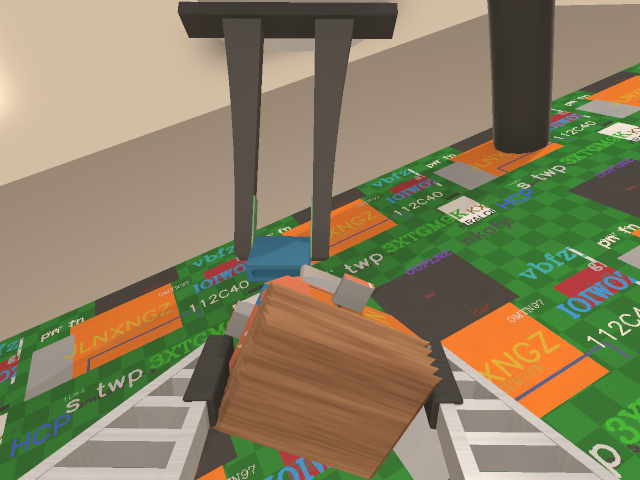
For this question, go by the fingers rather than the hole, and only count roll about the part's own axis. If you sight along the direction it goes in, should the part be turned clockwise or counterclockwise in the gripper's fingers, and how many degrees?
Counterclockwise, 24 degrees

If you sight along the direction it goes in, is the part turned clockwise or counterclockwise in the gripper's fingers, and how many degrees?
Clockwise, 24 degrees

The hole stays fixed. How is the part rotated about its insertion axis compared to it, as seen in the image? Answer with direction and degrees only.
clockwise 24 degrees

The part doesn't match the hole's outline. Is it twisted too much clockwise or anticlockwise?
clockwise

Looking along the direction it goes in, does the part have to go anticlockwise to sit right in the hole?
Yes

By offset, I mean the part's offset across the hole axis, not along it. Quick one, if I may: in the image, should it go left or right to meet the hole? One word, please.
left

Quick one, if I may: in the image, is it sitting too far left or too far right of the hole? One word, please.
right
